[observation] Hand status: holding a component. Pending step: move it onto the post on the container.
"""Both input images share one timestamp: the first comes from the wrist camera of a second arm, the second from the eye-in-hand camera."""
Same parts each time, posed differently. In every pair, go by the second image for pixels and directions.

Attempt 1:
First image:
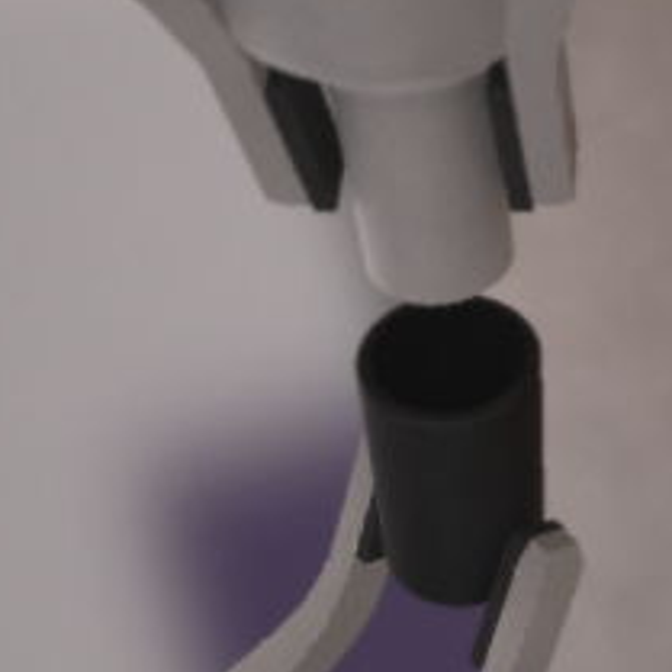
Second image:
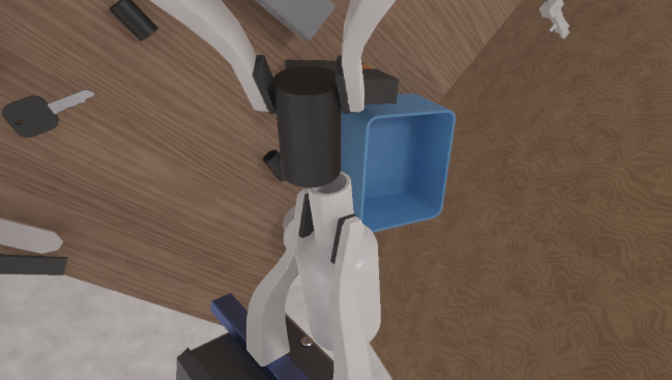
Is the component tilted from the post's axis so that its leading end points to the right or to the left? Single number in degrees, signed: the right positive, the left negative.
-4
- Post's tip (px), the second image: (329, 182)
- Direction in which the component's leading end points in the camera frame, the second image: [-0.08, 0.81, 0.57]
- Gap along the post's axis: 6.6 mm

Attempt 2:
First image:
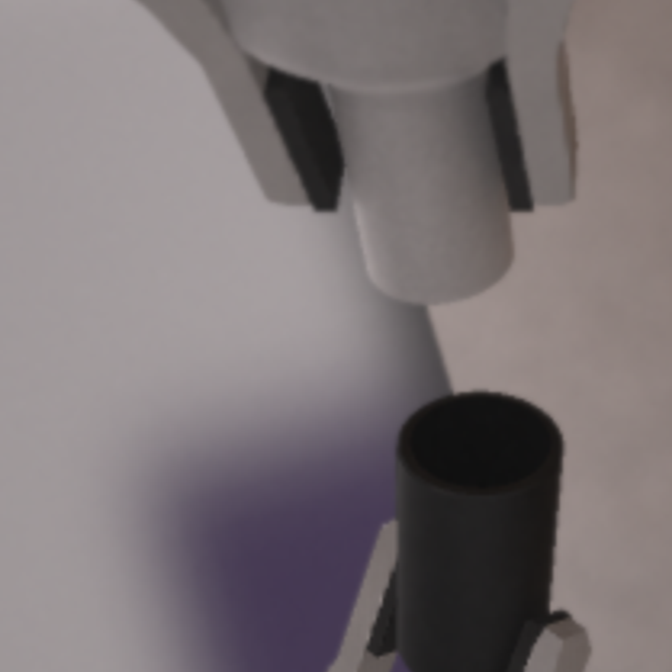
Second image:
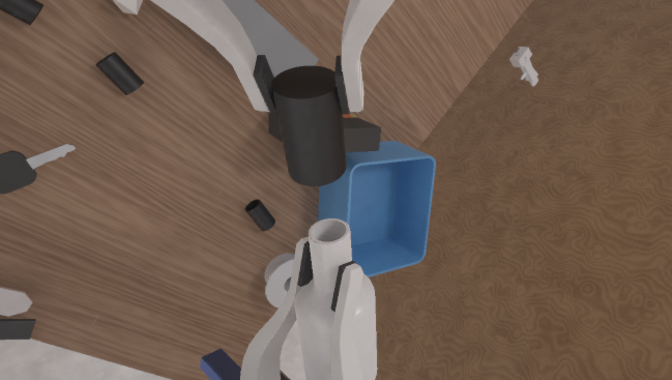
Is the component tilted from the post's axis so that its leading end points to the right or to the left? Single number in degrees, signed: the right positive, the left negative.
2
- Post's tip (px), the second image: (329, 230)
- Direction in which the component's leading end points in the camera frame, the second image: [-0.01, 0.78, 0.63]
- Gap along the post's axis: 21.4 mm

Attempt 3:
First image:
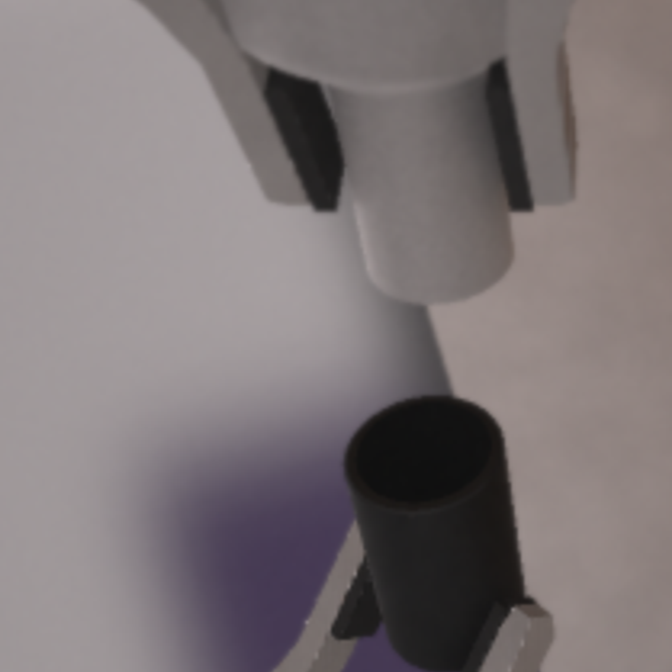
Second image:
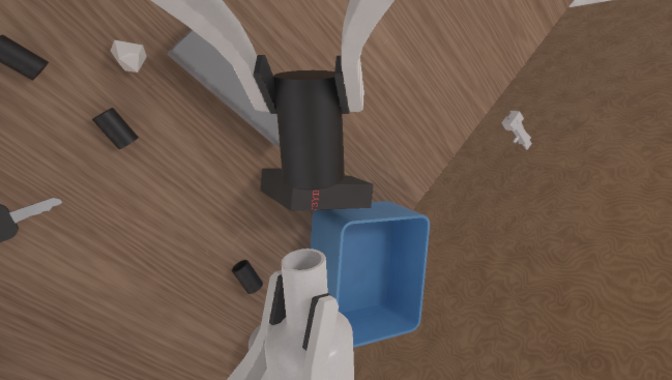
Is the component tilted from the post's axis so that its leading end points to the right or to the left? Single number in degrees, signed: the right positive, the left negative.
0
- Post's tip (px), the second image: (303, 259)
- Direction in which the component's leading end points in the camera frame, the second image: [-0.01, 0.95, 0.32]
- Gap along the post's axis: 25.4 mm

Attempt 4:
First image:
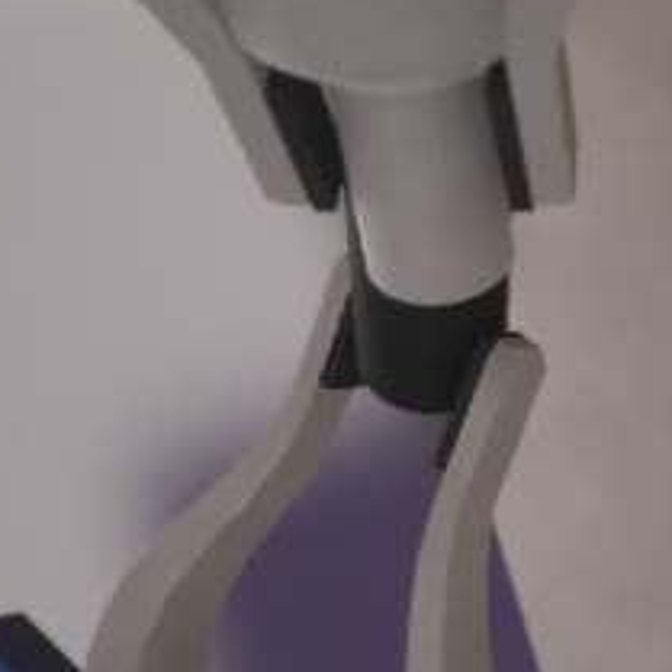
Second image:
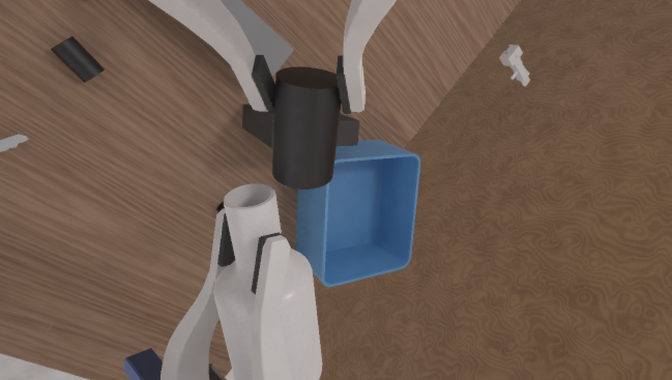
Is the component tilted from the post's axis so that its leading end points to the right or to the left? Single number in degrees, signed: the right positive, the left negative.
-9
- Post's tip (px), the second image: (249, 195)
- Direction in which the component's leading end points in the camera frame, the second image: [-0.16, 0.88, 0.45]
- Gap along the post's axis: 1.3 mm

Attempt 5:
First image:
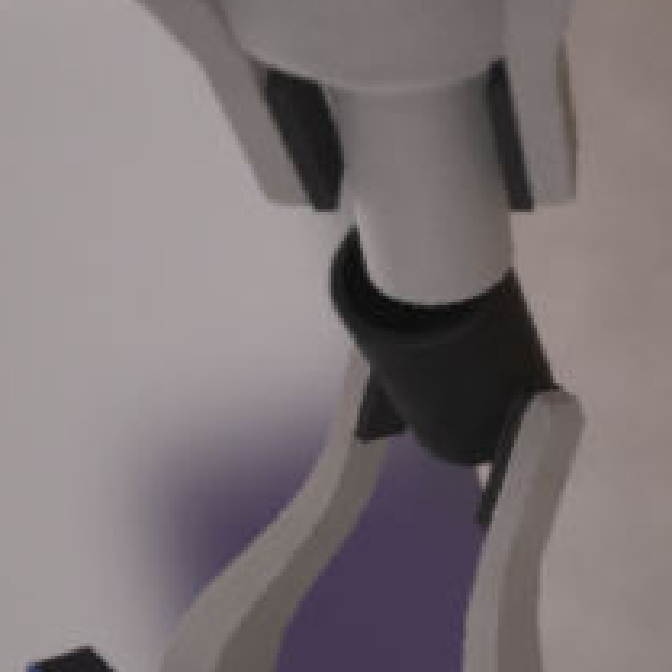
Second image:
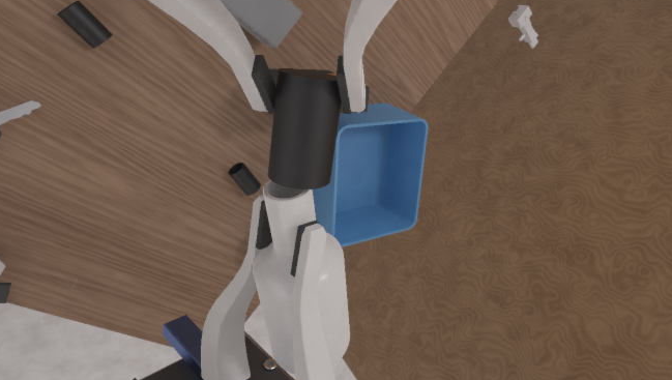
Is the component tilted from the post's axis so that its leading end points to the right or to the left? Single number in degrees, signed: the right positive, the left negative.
-14
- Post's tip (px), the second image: (287, 186)
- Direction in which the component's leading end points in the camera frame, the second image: [-0.17, 0.95, 0.26]
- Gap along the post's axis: 2.7 mm
